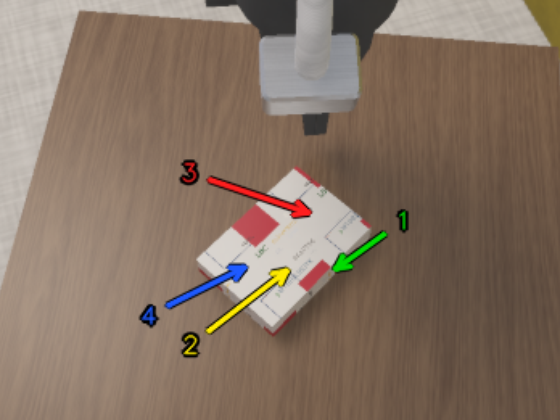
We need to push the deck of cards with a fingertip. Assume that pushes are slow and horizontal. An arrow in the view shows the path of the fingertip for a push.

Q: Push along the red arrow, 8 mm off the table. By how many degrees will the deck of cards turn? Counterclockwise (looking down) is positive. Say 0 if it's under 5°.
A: -34

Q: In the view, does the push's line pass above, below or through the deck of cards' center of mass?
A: Above it

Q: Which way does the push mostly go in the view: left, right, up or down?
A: right

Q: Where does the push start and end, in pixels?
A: From [210, 179] to [307, 212]
